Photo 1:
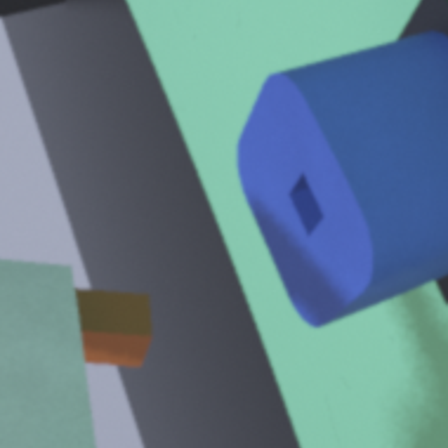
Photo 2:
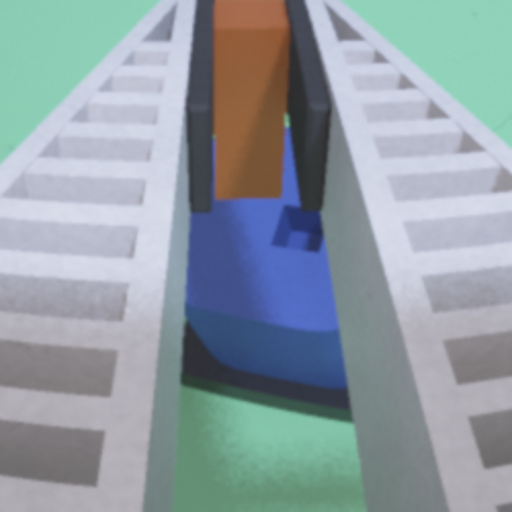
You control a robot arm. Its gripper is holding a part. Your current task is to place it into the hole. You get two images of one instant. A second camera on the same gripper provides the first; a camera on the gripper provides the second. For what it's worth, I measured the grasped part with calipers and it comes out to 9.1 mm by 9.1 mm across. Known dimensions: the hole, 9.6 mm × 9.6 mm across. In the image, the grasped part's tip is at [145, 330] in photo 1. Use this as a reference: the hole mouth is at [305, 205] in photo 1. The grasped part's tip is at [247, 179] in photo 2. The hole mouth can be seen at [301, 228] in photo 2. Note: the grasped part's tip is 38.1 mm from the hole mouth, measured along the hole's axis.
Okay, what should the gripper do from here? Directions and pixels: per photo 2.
Swing the part's rear end 15° left and 16° to the near side, pivoting on its tip. Turn it 20° clockwise, as seen from its rear end. Shift the part 6.0 mm right and 11.7 mm to the far side. Then slide it straight in.
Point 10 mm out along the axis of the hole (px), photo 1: [260, 220]
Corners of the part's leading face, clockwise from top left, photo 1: [149, 294], [152, 336], [141, 367], [138, 325]
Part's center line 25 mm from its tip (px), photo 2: [250, 21]
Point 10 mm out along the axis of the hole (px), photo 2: [294, 202]
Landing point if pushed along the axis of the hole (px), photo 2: [285, 288]
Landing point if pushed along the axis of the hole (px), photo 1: [335, 265]
